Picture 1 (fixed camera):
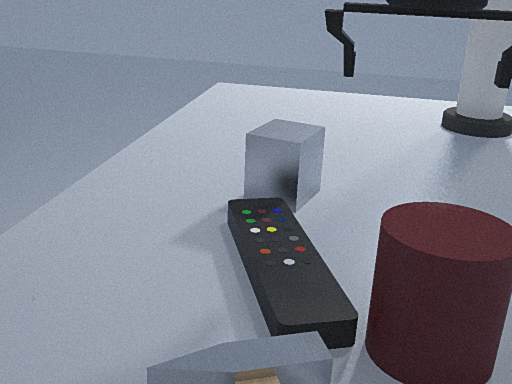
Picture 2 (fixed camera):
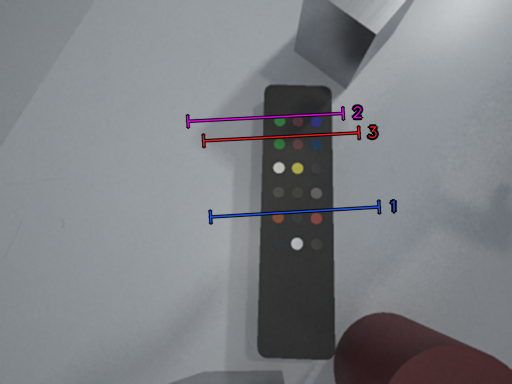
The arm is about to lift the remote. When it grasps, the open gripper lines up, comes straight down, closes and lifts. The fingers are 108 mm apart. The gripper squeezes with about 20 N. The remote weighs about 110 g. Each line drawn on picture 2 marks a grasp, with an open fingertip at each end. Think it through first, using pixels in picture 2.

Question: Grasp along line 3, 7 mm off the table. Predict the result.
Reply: Open fingertips: (203, 140) and (358, 132)
Way in: clear.
The fingers overlap it by 12 mm from their tips.
Width at the pads: 45 mm
Once gripped, the pads press on it head-on.
Weight: about 110 g
Center of mass: (295, 213), 55 mm horizontally from the middle of where it's gripped
The pads can hold that.
Answer: It's held firmly, and lifts cleanly.
